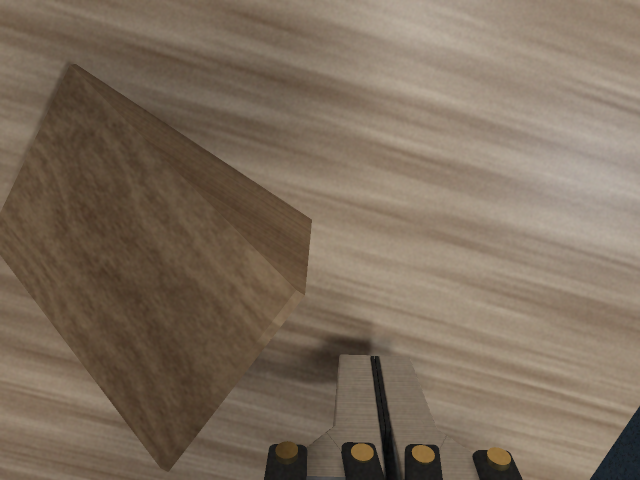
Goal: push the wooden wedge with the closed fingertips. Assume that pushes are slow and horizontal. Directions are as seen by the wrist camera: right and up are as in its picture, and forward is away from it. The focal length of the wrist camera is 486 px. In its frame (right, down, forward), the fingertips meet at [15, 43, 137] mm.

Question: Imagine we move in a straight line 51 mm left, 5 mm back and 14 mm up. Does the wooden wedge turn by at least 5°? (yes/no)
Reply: yes

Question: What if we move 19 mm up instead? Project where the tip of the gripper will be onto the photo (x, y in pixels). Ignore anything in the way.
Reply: [372, 322]

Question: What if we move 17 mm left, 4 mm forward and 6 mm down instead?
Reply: [313, 407]

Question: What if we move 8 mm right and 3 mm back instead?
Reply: [402, 393]
